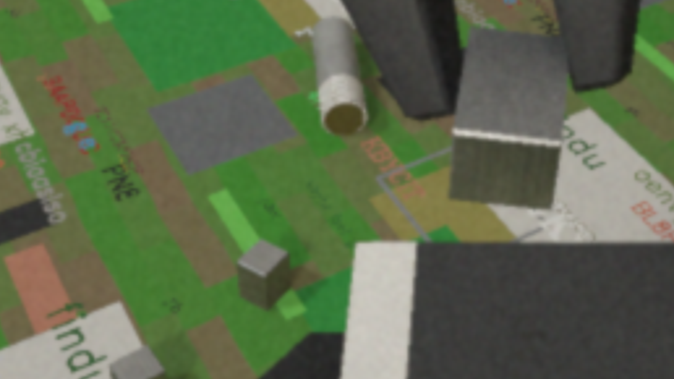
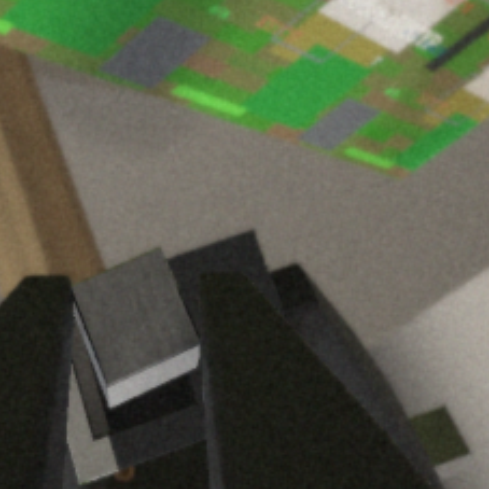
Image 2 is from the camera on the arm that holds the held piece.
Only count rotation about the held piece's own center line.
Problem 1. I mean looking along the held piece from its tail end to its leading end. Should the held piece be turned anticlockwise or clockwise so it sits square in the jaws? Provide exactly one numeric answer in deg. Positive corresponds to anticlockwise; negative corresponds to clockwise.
-22.8
